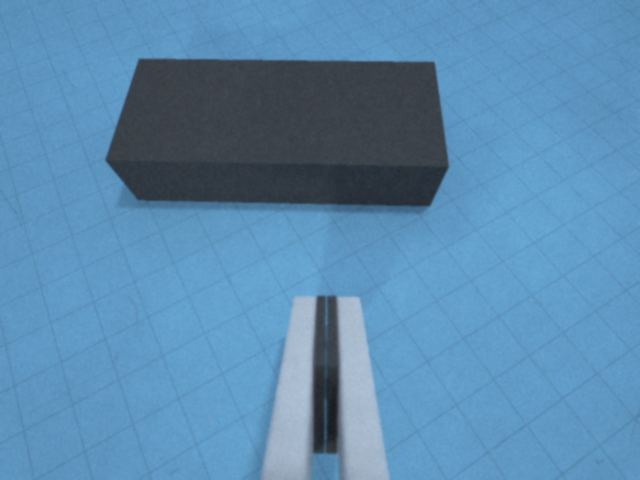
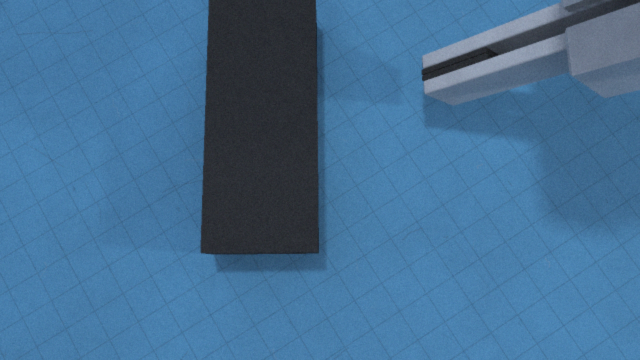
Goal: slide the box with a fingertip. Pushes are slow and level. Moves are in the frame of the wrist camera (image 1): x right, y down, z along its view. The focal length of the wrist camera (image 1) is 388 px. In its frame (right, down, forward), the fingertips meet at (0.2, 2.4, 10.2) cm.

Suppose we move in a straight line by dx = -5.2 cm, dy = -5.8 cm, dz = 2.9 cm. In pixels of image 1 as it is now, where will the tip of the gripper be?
(170, 139)

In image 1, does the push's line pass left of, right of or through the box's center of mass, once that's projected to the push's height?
Left of it

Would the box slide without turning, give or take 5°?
No.
